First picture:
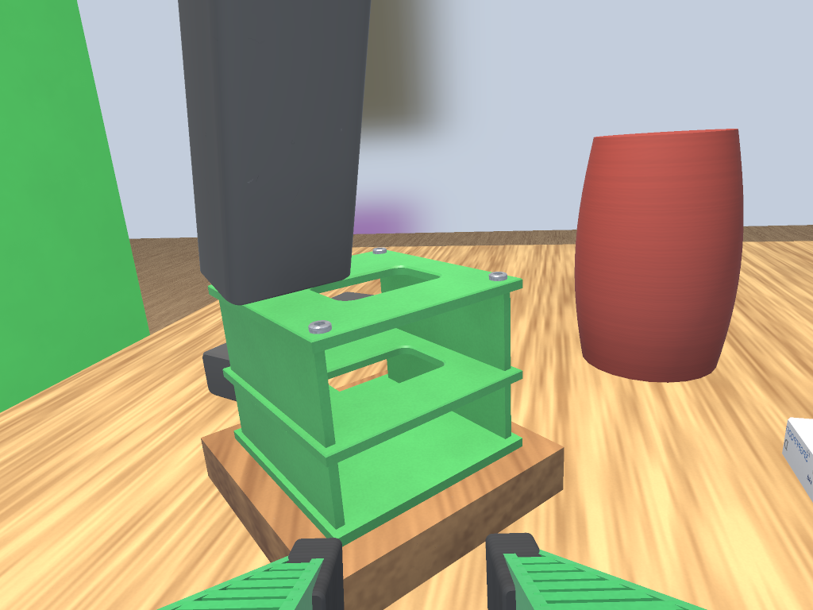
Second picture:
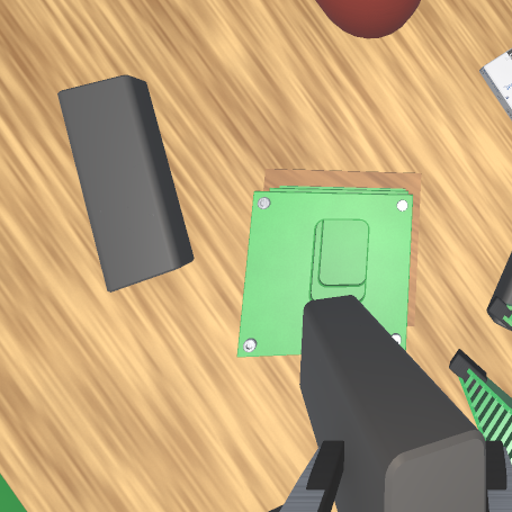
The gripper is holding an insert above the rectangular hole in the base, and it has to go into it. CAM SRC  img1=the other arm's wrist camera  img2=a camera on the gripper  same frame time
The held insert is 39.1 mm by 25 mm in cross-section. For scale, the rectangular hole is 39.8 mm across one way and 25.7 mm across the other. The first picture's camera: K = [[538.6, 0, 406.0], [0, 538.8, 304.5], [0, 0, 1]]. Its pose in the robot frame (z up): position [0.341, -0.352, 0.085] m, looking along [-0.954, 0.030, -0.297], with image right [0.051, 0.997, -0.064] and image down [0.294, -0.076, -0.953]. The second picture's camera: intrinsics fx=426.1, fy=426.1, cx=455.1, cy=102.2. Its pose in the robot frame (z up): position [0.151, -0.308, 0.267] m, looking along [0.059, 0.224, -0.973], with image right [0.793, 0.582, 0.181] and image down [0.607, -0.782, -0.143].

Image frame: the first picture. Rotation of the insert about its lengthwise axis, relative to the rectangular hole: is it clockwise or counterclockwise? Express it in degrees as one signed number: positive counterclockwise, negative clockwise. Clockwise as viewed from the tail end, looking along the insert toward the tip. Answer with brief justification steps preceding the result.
Across its tip, its midline runs from [217, 288] to [330, 263]
Matched to the rectangular hole, that would run from [216, 287] to [331, 263]
So it's rolled about 2° counterclockwise
Final answer: +2
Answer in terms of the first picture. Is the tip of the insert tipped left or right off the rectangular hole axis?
Left
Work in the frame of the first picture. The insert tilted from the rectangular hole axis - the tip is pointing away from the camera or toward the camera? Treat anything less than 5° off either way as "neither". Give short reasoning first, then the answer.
If it were straight, the insert would be seen about 77° from end-on
It's seen about 62° from end-on
Its tail end leans 77 - 62 = 15° toward the camera, so its tip points away from the camera
Final answer: Away
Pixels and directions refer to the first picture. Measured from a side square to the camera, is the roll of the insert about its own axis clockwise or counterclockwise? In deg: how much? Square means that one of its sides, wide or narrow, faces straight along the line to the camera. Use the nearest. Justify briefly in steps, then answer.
Across its tip, its midline runs from [217, 288] to [330, 263]
Square to the camera, that would run from [212, 274] to [339, 275]
So it's rolled about 27° counterclockwise
Final answer: Counterclockwise, 27°
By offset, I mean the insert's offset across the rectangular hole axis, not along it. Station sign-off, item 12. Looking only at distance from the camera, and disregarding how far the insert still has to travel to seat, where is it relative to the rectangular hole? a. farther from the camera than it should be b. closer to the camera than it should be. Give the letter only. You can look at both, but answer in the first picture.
b
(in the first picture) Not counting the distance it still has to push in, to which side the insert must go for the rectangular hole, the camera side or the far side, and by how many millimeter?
To the far side, 14.3 mm.
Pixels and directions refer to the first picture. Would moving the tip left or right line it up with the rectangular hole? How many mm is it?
Right, 30.4 mm
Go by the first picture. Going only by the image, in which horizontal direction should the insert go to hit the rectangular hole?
Rightward
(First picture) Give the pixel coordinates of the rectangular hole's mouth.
[375, 281]
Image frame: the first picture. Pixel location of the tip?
[277, 274]
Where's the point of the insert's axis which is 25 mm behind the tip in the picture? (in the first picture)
[277, 194]
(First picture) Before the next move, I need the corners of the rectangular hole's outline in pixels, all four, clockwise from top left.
[304, 286], [400, 264], [445, 275], [344, 302]
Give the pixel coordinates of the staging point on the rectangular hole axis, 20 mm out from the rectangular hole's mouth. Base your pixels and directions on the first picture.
[370, 221]
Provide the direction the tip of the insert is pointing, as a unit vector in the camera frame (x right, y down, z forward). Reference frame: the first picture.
[-0.12, 0.85, 0.51]
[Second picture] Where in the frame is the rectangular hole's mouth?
[339, 261]
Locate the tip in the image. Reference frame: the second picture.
[329, 341]
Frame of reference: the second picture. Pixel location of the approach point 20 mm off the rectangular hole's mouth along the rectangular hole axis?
[336, 271]
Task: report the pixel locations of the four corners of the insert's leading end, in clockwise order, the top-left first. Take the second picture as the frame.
[305, 302], [354, 296], [352, 378], [301, 389]
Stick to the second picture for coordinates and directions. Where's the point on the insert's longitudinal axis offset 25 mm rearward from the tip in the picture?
[341, 363]
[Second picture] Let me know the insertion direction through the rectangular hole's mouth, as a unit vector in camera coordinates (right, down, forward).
[-0.18, 0.14, 0.97]
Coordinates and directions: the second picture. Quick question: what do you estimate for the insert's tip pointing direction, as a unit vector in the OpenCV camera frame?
[-0.46, 0.13, 0.88]
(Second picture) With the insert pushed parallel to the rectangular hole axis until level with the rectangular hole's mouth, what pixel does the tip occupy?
[331, 333]
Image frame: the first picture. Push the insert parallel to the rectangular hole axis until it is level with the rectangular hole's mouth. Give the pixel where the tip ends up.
[281, 302]
